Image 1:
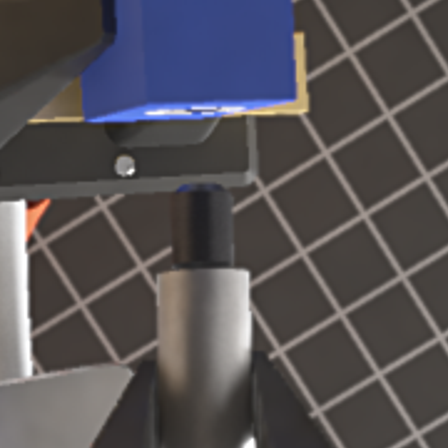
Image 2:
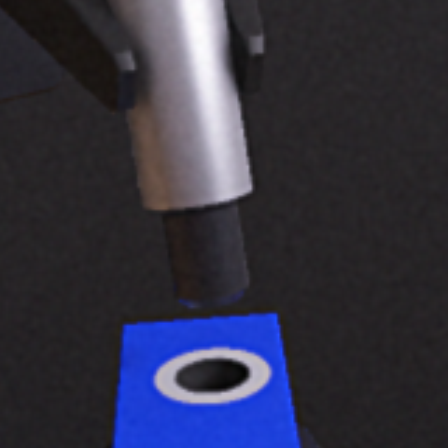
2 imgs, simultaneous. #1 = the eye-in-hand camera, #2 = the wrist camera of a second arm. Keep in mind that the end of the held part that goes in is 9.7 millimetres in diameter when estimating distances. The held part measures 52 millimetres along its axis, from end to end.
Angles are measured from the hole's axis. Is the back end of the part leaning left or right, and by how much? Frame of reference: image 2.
Left, 5.3°
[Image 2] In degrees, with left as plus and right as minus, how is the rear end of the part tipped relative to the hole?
+5.3°
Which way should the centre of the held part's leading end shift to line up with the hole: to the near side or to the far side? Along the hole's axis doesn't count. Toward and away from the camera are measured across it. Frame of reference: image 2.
far side
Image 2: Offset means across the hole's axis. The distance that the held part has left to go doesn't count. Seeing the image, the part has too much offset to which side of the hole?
The right
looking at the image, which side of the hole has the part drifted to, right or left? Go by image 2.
right
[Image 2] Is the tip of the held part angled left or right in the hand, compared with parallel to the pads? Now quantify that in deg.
1.9° right
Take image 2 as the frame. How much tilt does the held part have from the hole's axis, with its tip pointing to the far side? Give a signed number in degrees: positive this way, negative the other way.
-10.3
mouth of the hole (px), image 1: (195, 110)
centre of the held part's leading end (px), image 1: (201, 186)
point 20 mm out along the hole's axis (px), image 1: (202, 237)
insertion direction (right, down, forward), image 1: [-0.06, -1.00, 0.01]
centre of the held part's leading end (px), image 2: (214, 300)
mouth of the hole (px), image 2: (212, 375)
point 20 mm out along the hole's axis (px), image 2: (203, 238)
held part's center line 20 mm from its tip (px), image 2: (189, 150)
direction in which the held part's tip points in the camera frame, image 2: [0.13, 0.97, 0.18]
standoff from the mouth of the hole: 12.0 mm
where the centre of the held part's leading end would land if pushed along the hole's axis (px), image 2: (219, 382)
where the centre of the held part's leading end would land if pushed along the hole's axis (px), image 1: (196, 111)
